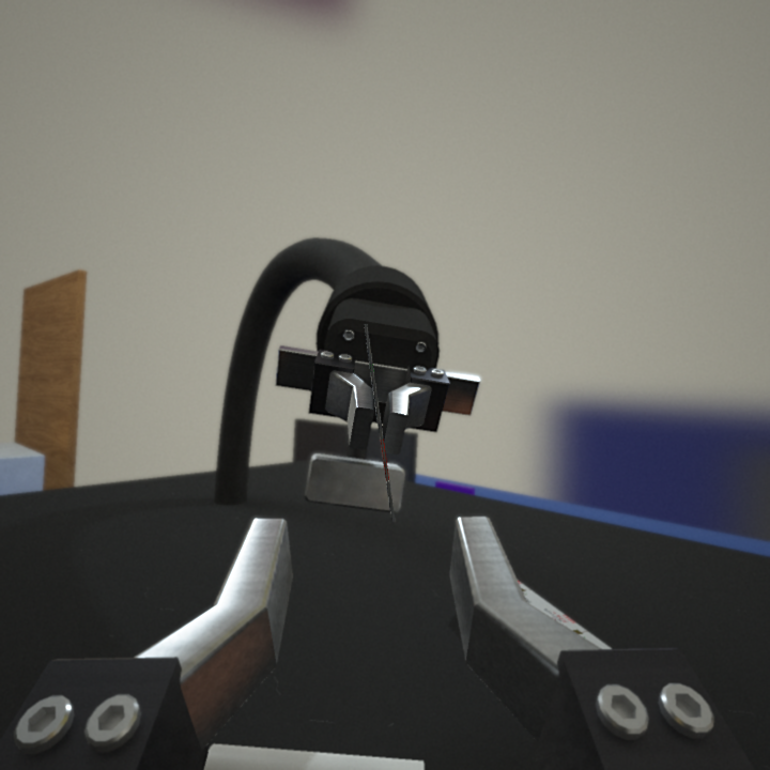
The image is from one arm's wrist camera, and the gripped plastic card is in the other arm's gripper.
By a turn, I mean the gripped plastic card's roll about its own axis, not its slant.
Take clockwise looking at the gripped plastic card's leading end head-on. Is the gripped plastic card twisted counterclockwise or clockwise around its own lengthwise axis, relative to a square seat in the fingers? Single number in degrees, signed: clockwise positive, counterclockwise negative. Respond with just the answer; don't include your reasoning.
-16
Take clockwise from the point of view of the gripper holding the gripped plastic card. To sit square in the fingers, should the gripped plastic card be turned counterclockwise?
yes
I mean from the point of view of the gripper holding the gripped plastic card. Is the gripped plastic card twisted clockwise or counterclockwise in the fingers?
clockwise
